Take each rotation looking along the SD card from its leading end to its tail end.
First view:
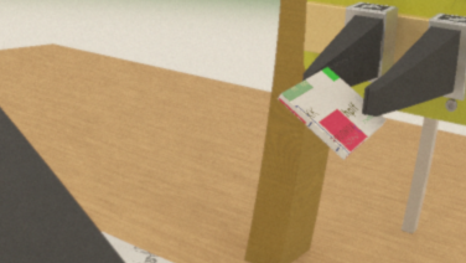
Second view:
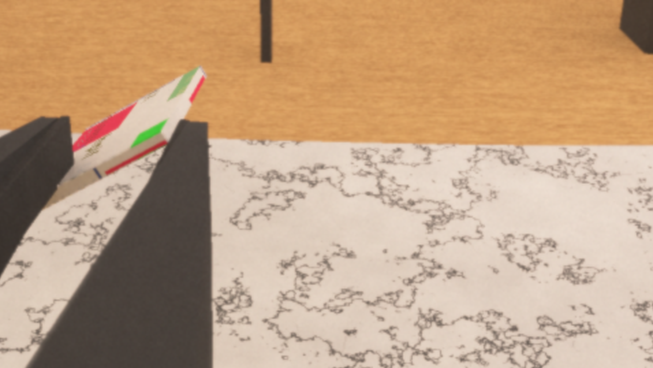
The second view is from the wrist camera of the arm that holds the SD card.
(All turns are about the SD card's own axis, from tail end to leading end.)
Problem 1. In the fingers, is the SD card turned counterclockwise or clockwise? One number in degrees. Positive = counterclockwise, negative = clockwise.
-30

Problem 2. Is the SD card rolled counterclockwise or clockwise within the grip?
Clockwise
